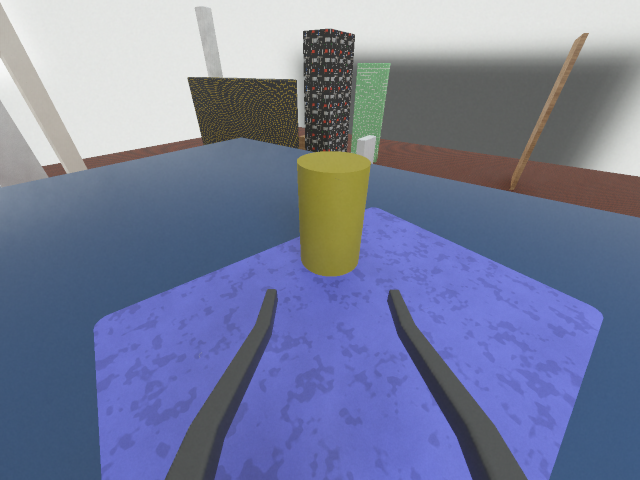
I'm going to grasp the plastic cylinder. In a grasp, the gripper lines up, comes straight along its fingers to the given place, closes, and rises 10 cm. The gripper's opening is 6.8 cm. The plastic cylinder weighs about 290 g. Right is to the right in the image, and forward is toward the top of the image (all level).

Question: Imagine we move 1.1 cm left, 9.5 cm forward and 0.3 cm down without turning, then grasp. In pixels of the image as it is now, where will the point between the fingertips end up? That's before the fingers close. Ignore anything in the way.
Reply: (316, 222)

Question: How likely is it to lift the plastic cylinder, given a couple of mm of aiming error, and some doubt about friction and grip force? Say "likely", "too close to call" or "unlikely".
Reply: unlikely
